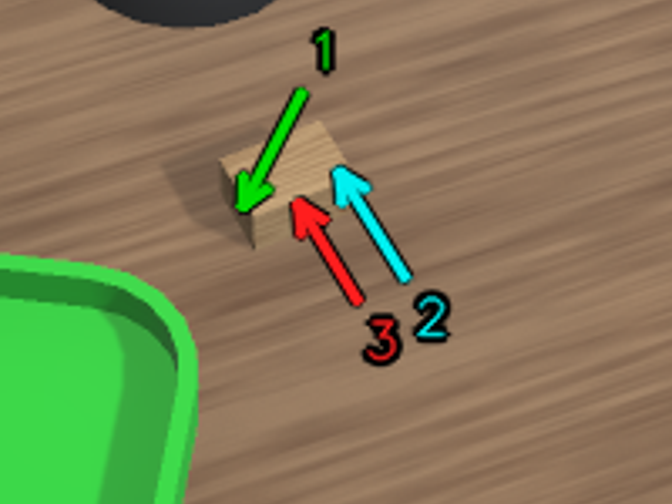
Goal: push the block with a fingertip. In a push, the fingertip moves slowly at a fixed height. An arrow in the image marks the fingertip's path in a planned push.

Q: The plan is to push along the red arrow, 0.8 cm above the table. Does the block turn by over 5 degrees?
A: No
